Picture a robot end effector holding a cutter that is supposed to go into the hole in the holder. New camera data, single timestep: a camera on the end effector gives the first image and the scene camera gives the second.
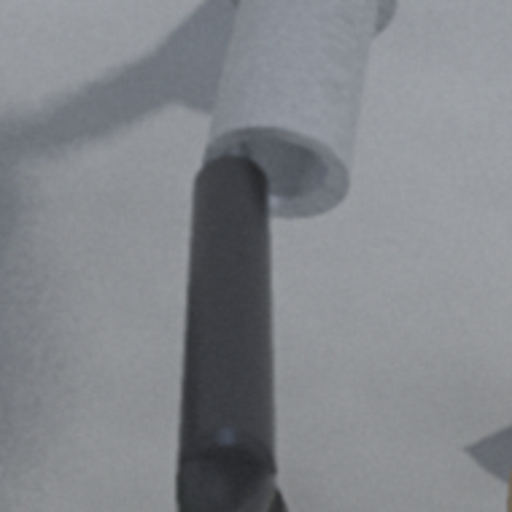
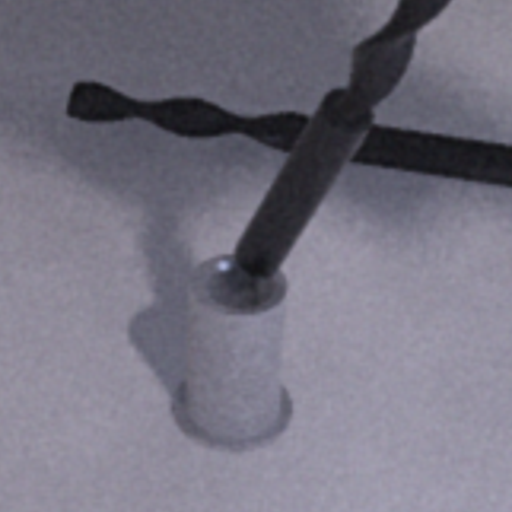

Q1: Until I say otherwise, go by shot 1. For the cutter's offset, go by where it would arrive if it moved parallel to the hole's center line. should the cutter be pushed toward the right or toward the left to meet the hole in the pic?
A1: toward the right

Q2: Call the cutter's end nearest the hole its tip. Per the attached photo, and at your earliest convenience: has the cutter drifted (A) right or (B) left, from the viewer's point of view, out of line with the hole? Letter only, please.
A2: B

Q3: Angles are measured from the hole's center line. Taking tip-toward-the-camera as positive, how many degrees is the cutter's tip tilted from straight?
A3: -24.6 degrees

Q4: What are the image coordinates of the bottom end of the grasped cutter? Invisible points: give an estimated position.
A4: (231, 185)

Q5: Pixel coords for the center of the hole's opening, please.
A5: (275, 173)

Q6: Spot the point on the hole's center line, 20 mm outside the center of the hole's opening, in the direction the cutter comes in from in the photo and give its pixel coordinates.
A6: (239, 356)

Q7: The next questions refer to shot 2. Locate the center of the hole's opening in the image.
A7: (238, 284)

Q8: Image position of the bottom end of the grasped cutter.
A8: (256, 258)

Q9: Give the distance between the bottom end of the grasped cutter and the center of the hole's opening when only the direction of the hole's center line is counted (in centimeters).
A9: 0.25

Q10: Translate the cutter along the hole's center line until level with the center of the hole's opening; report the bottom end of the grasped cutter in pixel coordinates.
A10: (255, 271)

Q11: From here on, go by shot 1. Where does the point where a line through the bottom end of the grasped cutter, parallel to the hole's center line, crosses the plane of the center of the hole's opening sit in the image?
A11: (236, 164)

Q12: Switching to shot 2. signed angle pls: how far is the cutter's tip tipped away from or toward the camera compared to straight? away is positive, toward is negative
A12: +20.0°
